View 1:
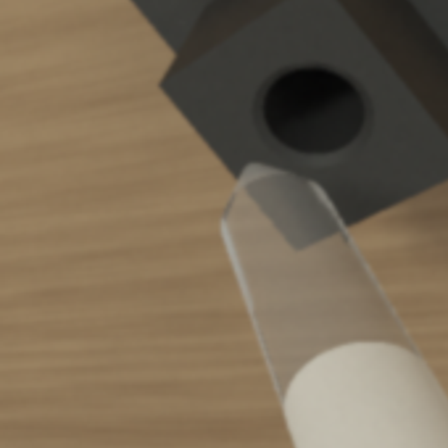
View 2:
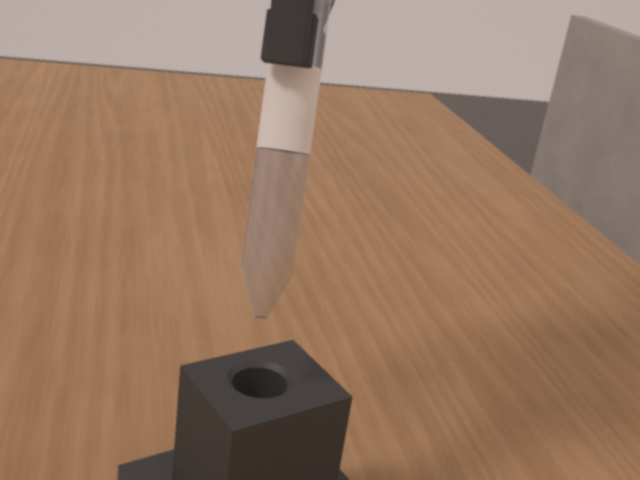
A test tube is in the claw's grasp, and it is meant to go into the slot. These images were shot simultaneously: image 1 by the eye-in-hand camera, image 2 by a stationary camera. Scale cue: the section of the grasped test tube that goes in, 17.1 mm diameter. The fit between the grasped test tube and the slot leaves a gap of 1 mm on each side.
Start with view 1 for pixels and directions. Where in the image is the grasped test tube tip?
(254, 174)
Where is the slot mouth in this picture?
(311, 115)
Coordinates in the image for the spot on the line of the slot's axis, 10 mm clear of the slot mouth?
(306, 139)
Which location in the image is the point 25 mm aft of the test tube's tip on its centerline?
(293, 257)
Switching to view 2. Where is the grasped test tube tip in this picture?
(260, 317)
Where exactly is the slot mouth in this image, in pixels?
(260, 378)
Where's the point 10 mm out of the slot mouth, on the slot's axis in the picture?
(263, 354)
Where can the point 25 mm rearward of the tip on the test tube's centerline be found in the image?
(271, 240)
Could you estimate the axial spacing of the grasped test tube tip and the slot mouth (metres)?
0.0279 m
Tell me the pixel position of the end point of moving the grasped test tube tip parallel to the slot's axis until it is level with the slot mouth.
(252, 388)
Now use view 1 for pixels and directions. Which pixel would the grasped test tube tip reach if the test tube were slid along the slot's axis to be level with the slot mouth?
(276, 104)
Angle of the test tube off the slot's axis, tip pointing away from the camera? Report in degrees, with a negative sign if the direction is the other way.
5
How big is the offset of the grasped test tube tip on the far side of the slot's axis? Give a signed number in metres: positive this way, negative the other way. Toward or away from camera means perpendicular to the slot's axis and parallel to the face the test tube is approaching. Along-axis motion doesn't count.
-0.0004
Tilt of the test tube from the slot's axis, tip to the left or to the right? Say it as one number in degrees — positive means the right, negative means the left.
-20
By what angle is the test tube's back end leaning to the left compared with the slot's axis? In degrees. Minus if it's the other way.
-20
